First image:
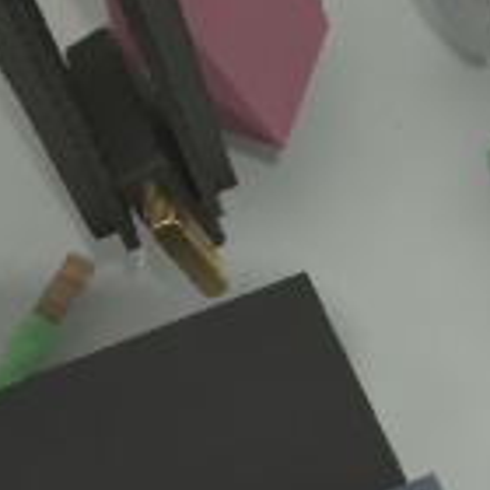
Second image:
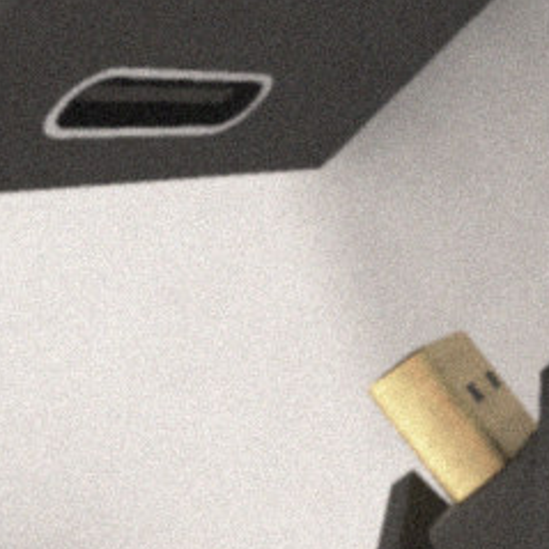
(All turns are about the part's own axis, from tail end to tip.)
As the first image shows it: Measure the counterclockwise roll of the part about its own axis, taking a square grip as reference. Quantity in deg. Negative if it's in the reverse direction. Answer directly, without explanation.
10.7
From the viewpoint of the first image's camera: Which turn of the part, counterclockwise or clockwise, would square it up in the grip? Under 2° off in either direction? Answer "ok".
clockwise
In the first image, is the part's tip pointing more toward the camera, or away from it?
toward
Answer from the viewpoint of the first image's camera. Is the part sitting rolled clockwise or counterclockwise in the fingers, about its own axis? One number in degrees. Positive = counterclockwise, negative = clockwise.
10.7
